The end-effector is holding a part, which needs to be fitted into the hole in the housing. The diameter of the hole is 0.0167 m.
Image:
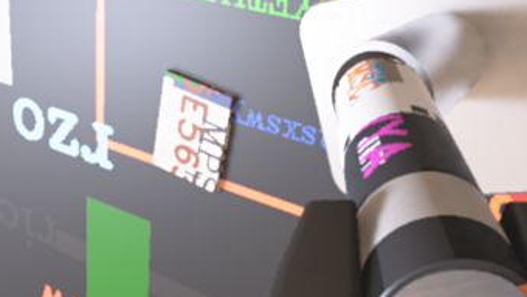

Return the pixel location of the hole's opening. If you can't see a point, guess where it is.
[376, 99]
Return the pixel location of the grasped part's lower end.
[380, 100]
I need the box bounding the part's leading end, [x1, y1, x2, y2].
[334, 57, 427, 142]
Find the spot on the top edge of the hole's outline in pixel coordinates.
[378, 50]
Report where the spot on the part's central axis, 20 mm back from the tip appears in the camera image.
[400, 161]
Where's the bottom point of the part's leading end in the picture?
[378, 142]
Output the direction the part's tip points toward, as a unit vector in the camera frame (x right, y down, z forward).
[-0.01, -0.37, 0.93]
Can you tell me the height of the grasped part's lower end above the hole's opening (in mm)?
6.6
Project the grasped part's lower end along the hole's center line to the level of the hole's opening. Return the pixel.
[394, 90]
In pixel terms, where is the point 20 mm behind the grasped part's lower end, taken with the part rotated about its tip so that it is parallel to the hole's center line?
[325, 139]
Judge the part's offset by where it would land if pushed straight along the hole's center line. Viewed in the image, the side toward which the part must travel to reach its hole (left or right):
Left
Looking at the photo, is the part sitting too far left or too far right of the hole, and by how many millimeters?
Too far right, 3.1 mm
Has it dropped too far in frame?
No
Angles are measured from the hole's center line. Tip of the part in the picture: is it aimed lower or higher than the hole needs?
higher
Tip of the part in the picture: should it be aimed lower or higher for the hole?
lower
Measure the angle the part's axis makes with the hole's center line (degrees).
28
